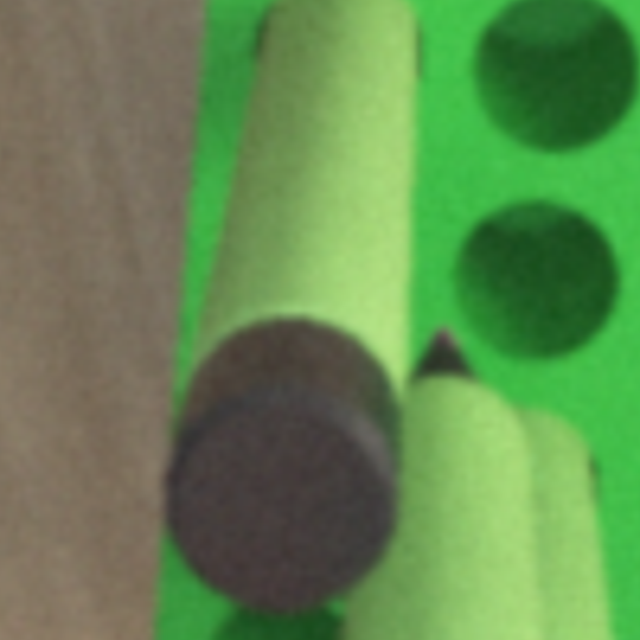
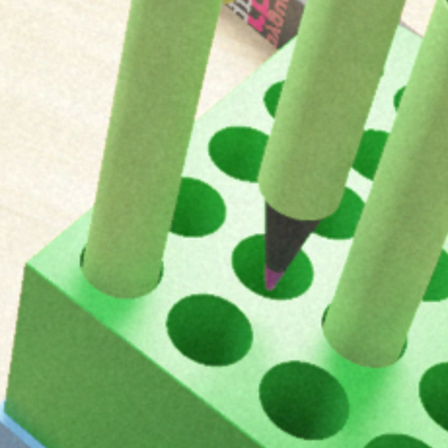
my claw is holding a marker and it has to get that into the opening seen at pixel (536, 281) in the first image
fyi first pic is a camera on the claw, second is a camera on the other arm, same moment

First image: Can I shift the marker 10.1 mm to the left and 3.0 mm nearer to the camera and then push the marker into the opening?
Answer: Not yet. That move goes the wrong way. Shift the marker 10.1 mm to the right and 3.0 mm nearer to the camera. Then slide it straight in.
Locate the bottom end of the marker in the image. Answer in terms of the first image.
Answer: [442, 334]
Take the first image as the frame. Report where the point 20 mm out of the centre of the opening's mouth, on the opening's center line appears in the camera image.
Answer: [543, 358]
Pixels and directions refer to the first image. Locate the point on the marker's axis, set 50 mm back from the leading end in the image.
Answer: [442, 566]
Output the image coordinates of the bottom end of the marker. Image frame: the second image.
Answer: [269, 286]
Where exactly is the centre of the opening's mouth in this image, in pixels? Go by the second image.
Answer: [272, 266]
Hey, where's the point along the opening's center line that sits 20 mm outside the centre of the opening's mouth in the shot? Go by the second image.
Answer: [291, 202]
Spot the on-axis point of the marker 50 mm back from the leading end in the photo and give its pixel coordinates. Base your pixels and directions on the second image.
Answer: [322, 112]
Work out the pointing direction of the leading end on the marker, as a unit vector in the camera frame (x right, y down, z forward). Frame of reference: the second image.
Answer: [-0.11, 0.80, 0.59]
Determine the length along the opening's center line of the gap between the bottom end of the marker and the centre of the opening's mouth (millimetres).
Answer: 5.6 mm
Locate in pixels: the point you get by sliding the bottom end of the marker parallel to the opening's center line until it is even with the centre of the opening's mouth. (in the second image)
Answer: [264, 304]
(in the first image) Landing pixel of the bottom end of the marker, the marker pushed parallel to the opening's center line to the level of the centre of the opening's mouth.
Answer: [442, 312]
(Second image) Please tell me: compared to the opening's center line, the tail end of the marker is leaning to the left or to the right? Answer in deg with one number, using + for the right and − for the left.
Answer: 0
